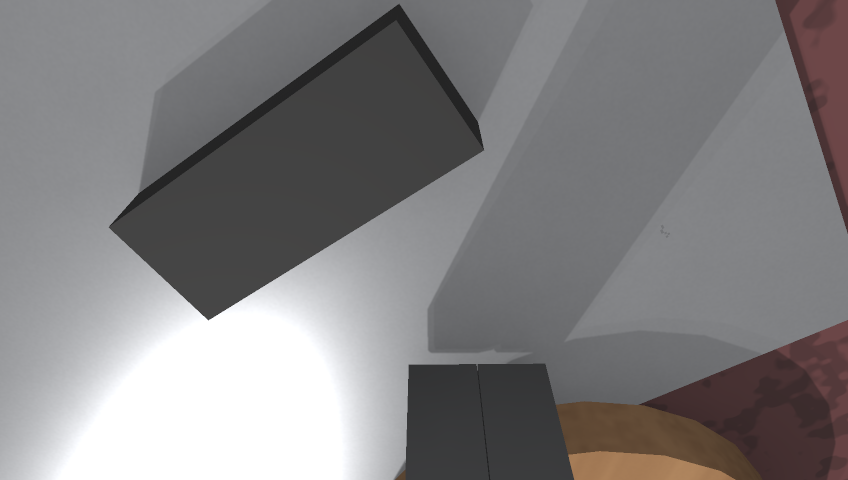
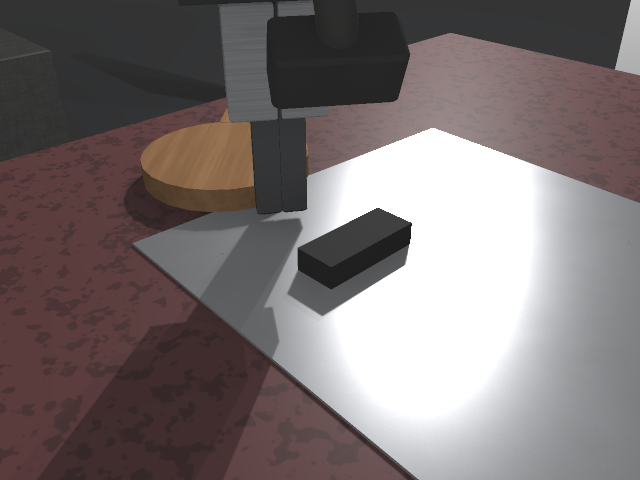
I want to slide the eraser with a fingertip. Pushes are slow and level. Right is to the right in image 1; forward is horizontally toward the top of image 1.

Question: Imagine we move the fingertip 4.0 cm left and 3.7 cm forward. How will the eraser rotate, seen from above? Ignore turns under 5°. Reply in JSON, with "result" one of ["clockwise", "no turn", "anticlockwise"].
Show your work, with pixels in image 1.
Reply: The push goes from [475, 377] to [258, 219].
In image 1, it goes mostly left.
The center of mass is at [296, 173]. Projected to the push's height, it's at [298, 169].
The push's line passes below the center of mass.
Pushing left, below the center of mass, turns it clockwise.
Answer: {"result": "clockwise"}
